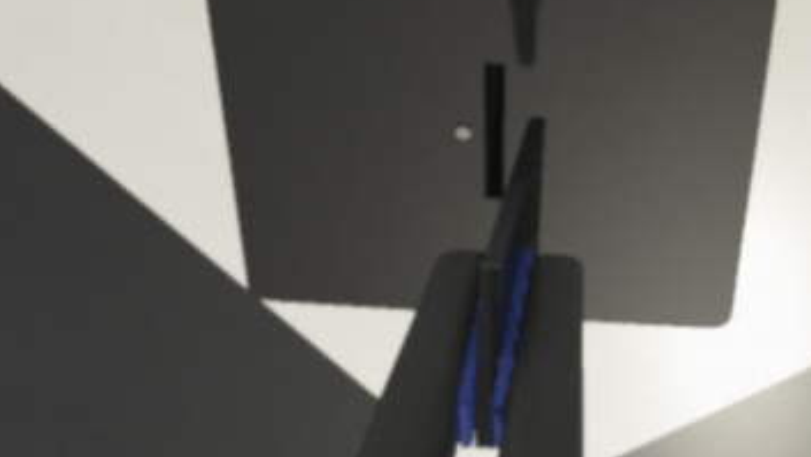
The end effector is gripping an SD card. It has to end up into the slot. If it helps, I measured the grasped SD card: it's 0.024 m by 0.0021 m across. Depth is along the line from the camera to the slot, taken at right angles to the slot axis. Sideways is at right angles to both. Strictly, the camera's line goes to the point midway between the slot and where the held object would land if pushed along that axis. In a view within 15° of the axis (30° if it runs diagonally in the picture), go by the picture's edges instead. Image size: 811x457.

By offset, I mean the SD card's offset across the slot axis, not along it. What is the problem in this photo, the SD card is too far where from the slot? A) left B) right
B
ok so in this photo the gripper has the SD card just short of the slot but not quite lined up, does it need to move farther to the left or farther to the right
farther to the left
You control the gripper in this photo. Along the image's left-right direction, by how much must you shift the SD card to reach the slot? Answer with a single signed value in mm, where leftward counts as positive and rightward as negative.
+7.8 mm
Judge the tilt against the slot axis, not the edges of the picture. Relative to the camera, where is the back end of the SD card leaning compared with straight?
Toward the camera
